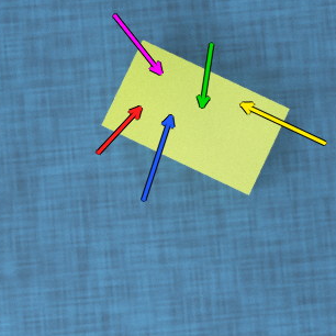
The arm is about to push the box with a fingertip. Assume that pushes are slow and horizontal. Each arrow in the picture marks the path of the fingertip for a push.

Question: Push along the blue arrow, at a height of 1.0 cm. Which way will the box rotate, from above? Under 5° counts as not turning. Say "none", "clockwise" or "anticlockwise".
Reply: clockwise
